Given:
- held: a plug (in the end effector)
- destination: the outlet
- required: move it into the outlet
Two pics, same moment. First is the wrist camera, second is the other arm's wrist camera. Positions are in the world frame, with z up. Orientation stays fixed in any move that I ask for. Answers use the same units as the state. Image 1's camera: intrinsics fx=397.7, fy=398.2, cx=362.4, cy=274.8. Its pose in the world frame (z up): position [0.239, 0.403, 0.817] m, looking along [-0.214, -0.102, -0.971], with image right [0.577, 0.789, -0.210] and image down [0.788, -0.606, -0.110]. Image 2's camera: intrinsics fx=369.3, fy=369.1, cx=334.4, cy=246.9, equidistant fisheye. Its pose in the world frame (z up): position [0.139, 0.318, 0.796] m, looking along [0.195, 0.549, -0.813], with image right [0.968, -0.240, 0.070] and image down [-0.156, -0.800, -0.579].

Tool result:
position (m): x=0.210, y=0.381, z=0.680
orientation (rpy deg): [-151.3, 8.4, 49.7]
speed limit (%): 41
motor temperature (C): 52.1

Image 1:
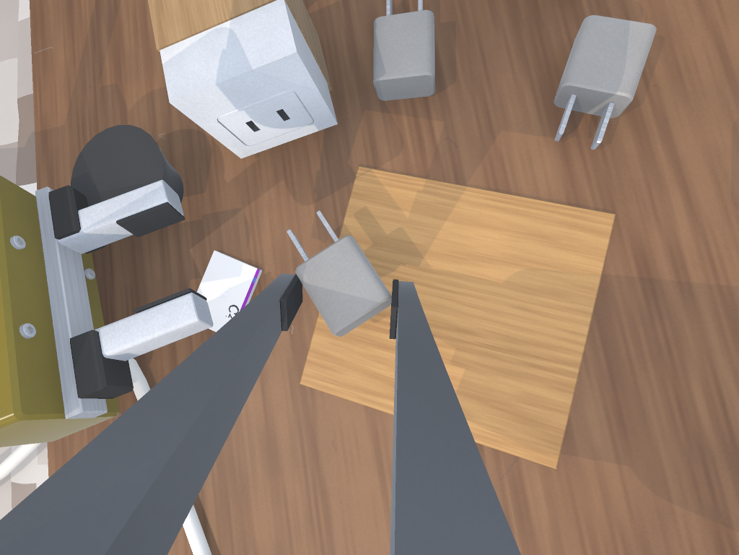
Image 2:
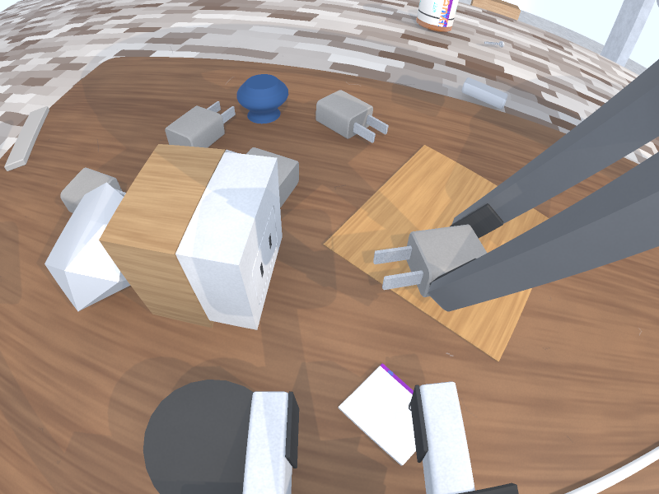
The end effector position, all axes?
x=0.210, y=0.381, z=0.680

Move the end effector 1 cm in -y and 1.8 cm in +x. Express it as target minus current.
x=0.018, y=-0.010, z=0.000
